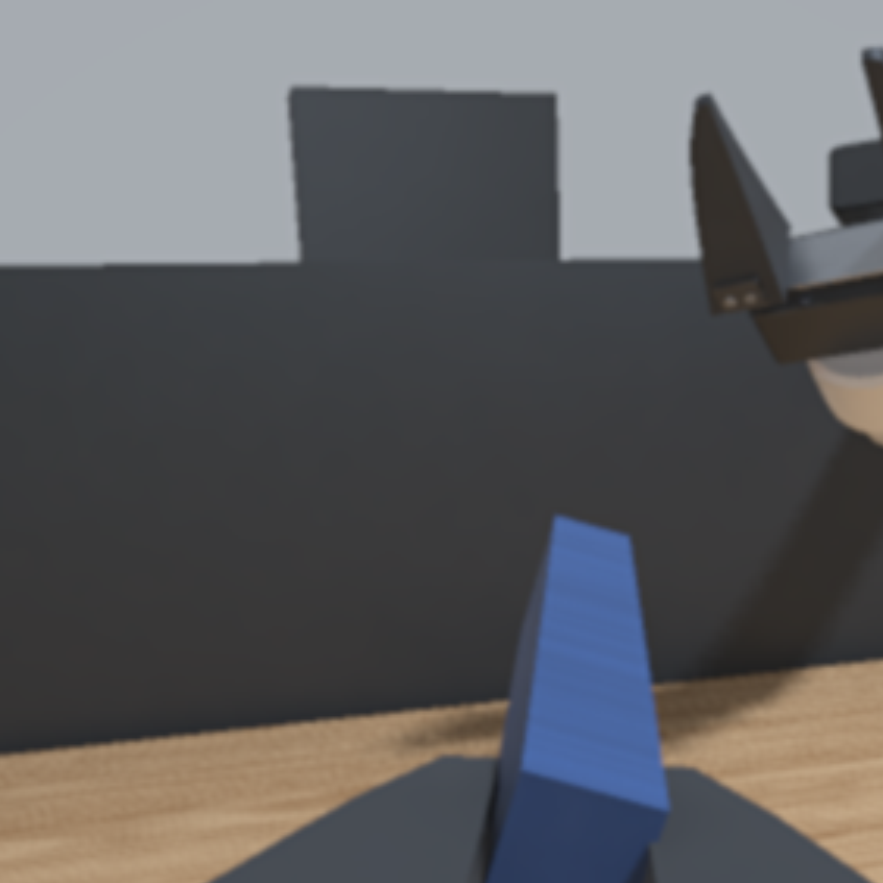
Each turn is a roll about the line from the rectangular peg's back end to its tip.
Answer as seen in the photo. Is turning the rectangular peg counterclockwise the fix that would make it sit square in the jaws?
yes
